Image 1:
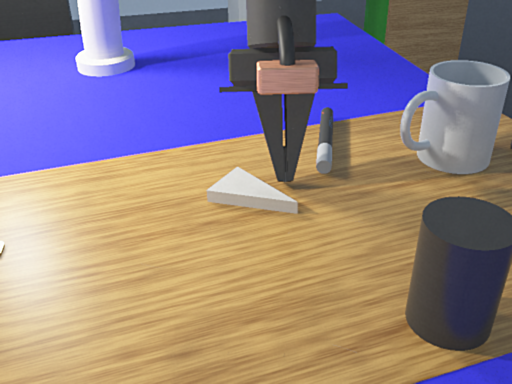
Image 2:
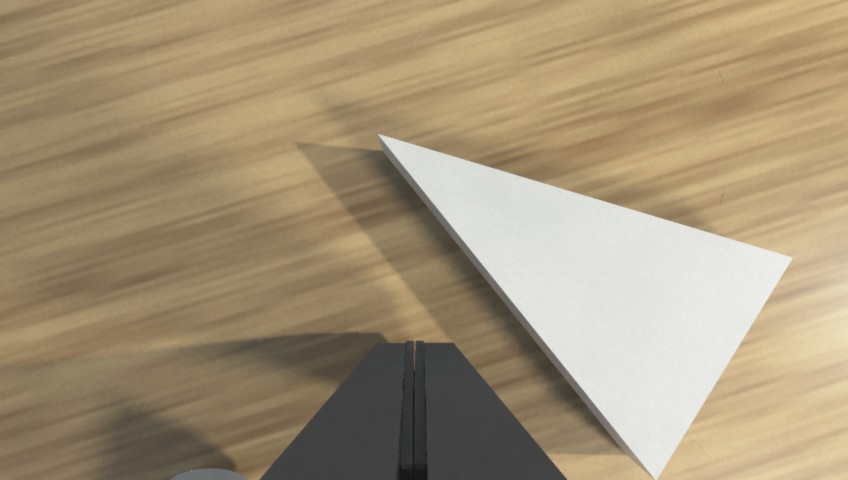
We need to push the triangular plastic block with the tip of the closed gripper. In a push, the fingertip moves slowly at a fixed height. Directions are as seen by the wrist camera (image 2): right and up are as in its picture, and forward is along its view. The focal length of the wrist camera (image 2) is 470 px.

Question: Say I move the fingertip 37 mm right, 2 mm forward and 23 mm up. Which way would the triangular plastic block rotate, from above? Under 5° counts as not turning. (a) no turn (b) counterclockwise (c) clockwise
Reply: c
